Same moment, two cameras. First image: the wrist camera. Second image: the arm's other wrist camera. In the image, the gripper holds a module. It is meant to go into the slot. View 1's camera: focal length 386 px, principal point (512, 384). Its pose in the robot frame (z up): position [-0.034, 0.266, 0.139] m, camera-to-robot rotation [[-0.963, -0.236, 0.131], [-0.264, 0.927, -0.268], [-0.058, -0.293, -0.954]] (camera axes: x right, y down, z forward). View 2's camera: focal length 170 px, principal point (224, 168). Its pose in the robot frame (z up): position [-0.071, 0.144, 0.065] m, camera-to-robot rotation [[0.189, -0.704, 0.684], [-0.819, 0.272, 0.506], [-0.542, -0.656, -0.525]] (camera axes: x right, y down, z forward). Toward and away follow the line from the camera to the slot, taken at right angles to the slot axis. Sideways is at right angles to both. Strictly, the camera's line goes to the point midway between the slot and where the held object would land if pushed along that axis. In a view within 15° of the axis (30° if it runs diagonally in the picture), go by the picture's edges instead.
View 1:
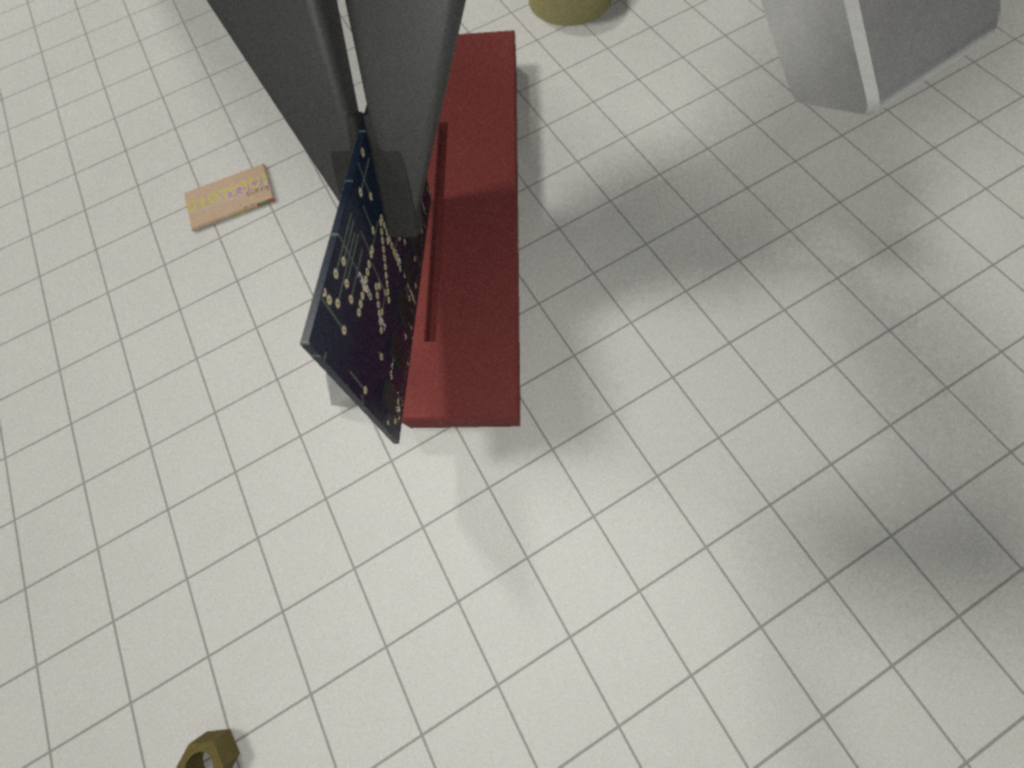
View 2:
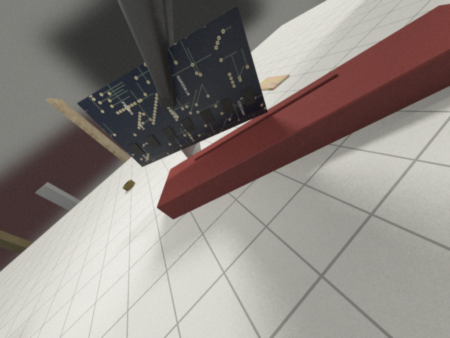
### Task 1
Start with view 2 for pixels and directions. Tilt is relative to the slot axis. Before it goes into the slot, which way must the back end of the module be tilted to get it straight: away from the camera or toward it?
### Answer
The back end must be tilted 5.1° away from the camera.
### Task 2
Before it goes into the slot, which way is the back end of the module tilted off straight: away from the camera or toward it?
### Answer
The back end is tilted 5.1° toward the camera.
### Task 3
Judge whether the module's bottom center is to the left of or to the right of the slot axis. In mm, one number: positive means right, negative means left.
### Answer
-38.6
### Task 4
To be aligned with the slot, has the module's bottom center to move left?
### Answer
No
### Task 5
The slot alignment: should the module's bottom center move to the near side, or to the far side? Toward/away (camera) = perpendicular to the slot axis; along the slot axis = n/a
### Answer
Near side
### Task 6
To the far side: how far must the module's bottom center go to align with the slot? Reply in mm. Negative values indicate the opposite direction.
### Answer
-11.5
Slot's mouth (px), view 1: (437, 219)
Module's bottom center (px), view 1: (415, 301)
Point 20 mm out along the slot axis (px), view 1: (423, 178)
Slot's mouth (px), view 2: (256, 123)
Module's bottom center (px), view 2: (199, 141)
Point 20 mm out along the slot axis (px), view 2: (241, 95)
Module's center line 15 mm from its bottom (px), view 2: (188, 123)
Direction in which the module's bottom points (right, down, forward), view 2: [0.41, 0.68, 0.61]
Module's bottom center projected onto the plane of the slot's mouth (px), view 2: (206, 150)
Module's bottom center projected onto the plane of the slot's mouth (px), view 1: (422, 313)
